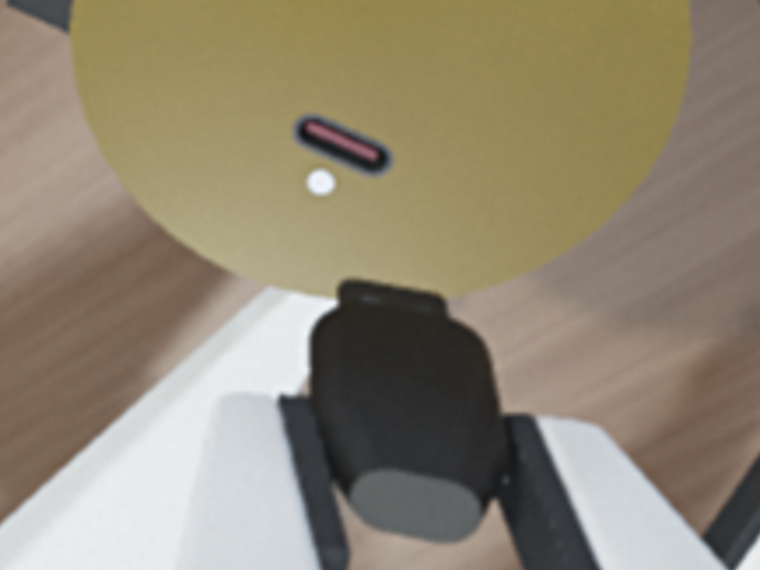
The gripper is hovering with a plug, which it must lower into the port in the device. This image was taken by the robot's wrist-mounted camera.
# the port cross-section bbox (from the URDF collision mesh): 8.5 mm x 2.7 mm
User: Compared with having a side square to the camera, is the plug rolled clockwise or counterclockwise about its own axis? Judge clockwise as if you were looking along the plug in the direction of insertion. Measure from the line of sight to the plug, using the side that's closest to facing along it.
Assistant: clockwise
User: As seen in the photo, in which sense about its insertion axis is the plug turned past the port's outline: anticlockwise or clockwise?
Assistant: anticlockwise
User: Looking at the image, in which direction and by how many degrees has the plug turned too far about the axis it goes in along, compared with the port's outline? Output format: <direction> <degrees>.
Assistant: counterclockwise 19
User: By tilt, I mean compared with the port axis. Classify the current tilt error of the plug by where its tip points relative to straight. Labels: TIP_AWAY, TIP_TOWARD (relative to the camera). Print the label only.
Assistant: TIP_AWAY
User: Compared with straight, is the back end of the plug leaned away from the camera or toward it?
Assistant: Toward the camera
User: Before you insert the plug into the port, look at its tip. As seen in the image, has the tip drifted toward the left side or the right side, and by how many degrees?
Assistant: The right side, 2 degrees
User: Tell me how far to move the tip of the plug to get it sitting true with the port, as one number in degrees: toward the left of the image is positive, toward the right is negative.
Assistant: 2°
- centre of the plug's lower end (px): (391, 296)
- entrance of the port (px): (342, 145)
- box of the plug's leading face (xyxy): [336, 275, 447, 317]
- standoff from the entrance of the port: 23.8 mm
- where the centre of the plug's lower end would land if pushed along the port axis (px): (362, 142)
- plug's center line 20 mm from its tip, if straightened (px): (424, 470)
